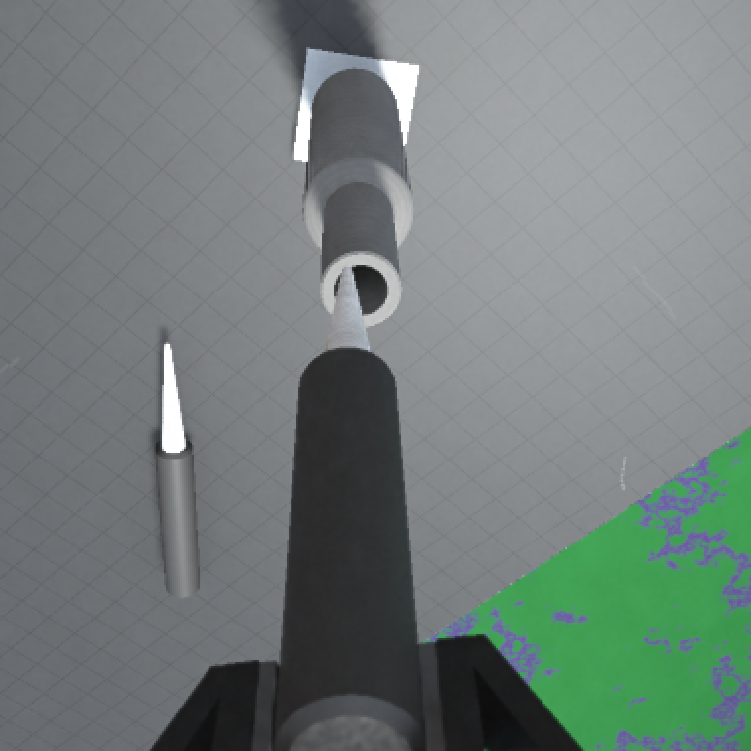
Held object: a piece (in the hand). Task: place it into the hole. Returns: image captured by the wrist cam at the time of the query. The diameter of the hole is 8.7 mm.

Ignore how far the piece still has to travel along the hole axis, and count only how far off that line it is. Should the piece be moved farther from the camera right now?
Yes

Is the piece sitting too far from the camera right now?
No

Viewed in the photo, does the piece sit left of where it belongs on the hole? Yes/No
Yes

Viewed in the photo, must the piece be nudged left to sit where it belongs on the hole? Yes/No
No

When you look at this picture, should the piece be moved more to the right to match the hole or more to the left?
right
